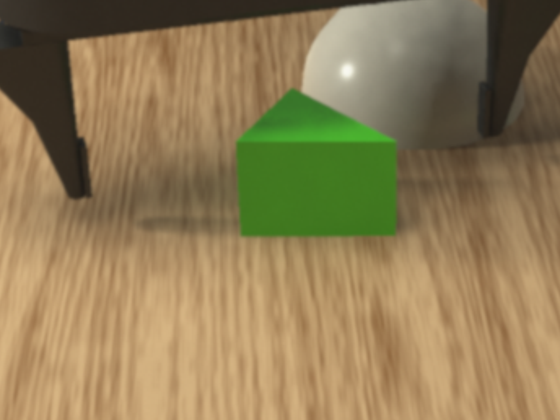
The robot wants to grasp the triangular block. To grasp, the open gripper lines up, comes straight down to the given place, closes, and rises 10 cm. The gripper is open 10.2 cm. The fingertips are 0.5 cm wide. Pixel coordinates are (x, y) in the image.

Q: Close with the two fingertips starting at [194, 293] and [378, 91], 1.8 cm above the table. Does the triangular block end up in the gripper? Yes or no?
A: Yes
